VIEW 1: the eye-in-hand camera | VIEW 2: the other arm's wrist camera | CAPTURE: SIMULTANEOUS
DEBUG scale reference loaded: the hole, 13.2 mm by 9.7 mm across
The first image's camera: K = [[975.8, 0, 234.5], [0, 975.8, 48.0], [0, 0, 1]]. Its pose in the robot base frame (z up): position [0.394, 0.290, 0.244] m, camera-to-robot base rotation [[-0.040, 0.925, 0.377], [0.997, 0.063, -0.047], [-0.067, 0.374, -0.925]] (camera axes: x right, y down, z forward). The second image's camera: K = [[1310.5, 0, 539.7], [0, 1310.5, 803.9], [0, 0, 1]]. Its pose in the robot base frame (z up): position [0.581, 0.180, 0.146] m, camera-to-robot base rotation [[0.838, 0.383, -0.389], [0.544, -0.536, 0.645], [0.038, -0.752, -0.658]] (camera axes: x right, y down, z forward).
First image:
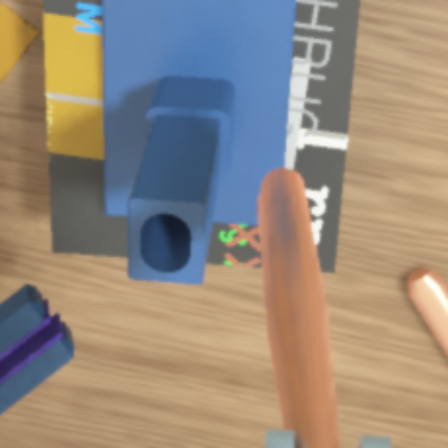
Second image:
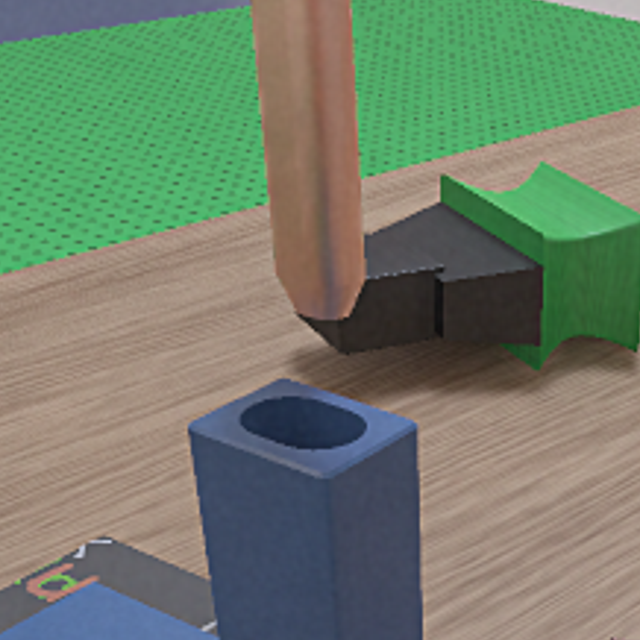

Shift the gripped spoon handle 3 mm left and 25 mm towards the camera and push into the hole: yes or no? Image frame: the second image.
No. Tilt the gripped spoon handle's rear end 6° towards the camera, pivoting on its leading end. Turn it 9° counterclockwise, as seen from its rear end. Then make that move, and push it straight in.
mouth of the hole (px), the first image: [165, 243]
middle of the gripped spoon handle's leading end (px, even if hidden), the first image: [279, 186]
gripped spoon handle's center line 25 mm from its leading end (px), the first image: [288, 256]
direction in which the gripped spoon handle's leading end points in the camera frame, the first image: [-0.02, -0.31, 0.95]
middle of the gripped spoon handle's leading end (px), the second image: [322, 312]
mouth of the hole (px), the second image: [303, 422]
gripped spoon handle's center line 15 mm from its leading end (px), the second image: [312, 165]
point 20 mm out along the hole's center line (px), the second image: [284, 207]
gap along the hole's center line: 1 mm
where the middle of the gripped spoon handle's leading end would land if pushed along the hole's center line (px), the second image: [323, 323]
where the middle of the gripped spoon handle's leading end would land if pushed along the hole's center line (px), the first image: [279, 182]
